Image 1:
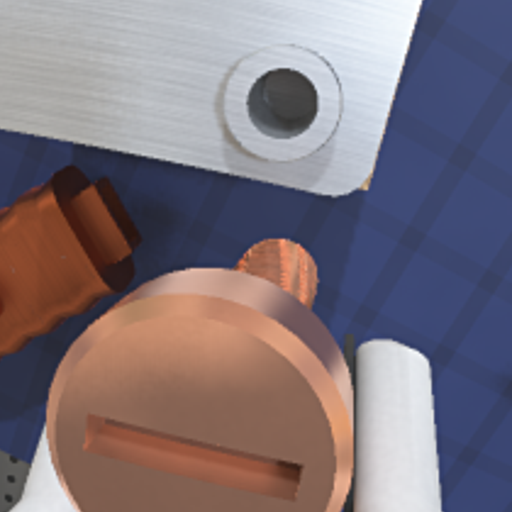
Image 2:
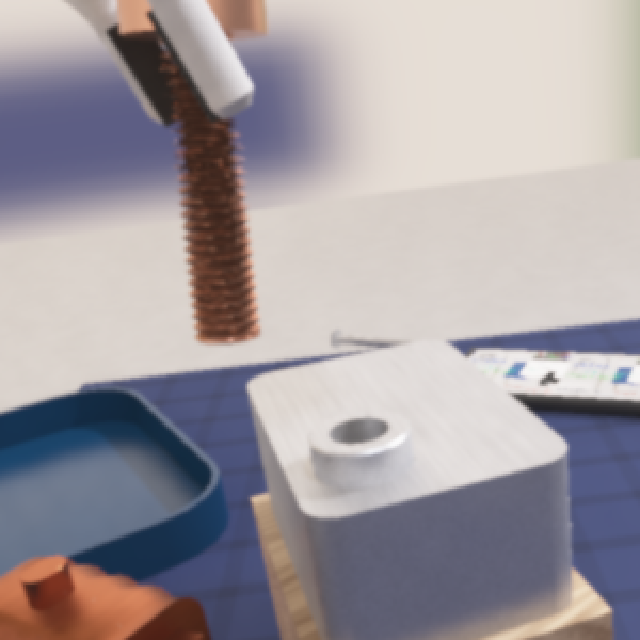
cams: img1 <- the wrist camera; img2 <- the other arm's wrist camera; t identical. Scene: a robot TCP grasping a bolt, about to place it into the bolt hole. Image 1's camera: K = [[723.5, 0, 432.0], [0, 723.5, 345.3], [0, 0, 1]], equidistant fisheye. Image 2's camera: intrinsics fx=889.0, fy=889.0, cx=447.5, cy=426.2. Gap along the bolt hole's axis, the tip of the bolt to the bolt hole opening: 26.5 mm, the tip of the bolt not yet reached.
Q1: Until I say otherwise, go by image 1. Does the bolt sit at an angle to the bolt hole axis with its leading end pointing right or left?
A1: right

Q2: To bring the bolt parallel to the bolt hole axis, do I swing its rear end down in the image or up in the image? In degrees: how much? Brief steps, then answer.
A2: Leading end at (277, 277)
50 mm back along its center line: (213, 409)
If it were straight, that would be at (246, 470)
The difference has a component of 60.9 px up in the image
At about 10.52 px/mm, that's 60.9 / 10.52 = 5.8 mm
Its rear end leans asin(5.8 / 50) = 7° that way, so its leading end points down in the image
So: down, 7 deg

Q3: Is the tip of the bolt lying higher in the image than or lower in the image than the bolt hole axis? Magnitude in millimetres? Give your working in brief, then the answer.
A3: Leading end at (277, 277), bolt hole at (282, 103)
Gap along the axis ≈ 26.5 mm
Pushed straight in, it lands at (286, 230)
Its miss has a component of 126.7 px down in the image
Scale that way ≈ 5.55 px/mm
Offset = 126.7 / 5.55 = 22.8 mm
So: lower, 22.8 mm
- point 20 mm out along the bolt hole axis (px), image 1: (274, 115)
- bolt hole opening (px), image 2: (358, 430)
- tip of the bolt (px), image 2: (228, 337)
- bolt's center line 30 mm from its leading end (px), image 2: (209, 161)
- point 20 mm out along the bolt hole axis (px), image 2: (345, 337)
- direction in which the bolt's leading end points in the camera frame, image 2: [0.02, 0.94, 0.33]
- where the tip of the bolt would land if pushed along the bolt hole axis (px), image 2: (255, 468)
